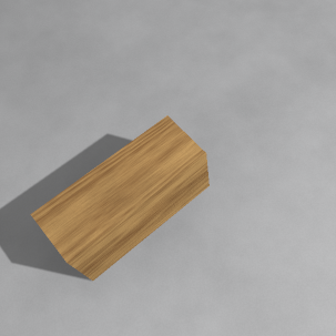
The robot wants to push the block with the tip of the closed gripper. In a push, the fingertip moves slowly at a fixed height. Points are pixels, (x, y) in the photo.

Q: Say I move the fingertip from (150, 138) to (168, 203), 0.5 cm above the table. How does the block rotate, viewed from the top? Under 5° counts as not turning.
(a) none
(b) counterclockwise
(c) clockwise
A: c
